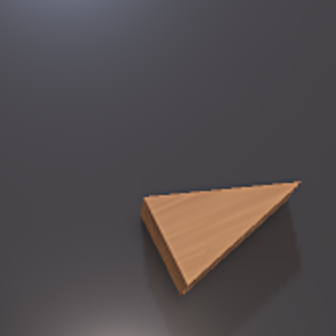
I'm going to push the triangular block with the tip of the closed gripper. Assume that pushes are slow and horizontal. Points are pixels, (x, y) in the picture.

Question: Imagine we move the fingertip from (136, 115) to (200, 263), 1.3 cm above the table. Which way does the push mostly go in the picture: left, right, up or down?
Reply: down

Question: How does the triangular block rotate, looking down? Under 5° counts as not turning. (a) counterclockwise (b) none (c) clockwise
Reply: a
